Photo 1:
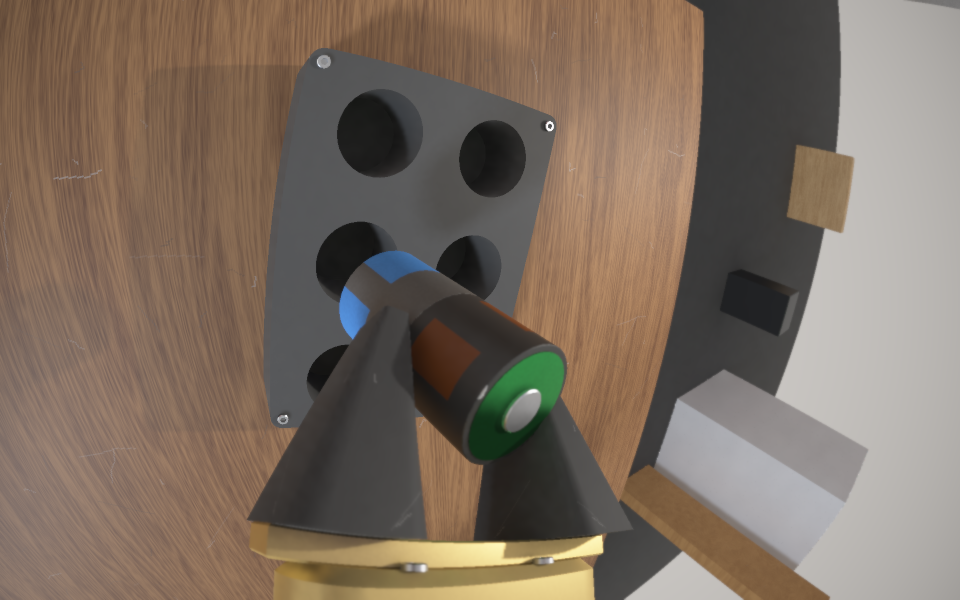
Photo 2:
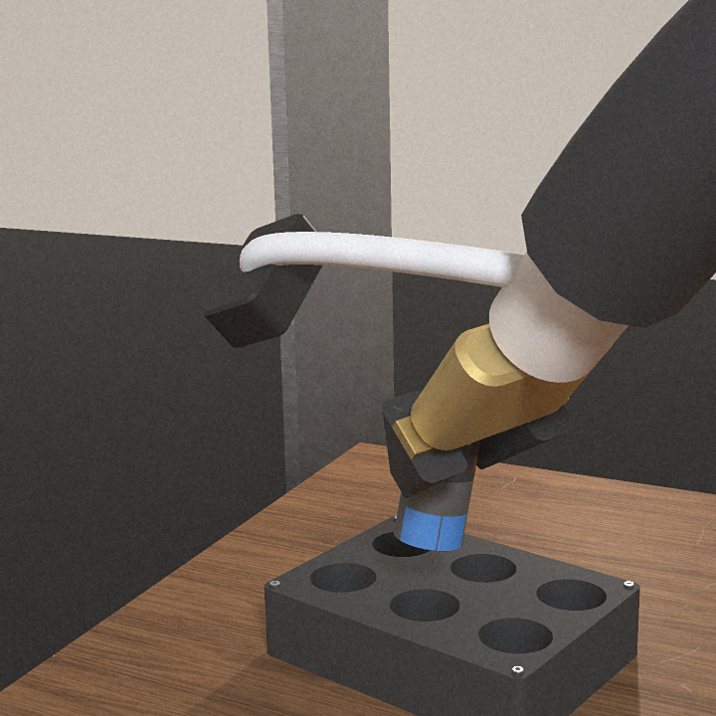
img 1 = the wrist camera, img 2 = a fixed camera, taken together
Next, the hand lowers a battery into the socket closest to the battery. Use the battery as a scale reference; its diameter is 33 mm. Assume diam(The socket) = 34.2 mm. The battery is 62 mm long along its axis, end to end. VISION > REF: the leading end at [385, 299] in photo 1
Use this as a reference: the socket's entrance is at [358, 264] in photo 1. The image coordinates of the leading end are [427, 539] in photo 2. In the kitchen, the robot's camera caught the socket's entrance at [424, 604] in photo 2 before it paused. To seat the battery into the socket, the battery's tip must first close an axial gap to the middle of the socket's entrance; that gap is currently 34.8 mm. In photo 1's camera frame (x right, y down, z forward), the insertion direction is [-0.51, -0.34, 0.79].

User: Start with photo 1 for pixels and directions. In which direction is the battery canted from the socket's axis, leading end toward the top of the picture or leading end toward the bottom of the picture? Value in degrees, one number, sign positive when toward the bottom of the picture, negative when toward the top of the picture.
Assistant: -7

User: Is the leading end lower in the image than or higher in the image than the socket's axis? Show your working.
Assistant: Leading end at [385, 299], socket at [358, 264]
Gap along the axis ≈ 34.8 mm
Pushed straight in, it lands at [357, 269]
Its miss has a component of 4.6 px toward the bottom of the picture
Scale that way ≈ 2.43 px/mm
Offset = 4.6 / 2.43 = 1.9 mm
Answer: Lower

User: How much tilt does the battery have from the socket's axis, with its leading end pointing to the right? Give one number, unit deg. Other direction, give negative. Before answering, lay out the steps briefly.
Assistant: Leading end at [385, 299]
50 mm back along its center line: [488, 383]
If it were straight, that would be at [459, 374]
The difference has a component of 32.4 px to the right
At about 3.94 px/mm, that's 32.4 / 3.94 = 8.2 mm
Its tail end leans asin(8.2 / 50) = 9° that way, so its leading end points to the left
Answer: -9
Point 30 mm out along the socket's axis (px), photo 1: [381, 288]
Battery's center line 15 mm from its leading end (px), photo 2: [432, 509]
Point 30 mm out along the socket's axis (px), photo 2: [424, 547]
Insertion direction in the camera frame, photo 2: [0.02, 0.96, 0.27]
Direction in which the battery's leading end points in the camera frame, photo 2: [-0.16, 0.97, 0.17]
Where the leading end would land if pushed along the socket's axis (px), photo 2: [428, 605]

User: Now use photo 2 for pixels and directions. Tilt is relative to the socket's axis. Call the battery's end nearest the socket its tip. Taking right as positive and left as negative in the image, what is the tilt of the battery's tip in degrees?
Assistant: -10°

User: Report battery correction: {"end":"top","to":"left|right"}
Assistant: {"end":"top","to":"left"}
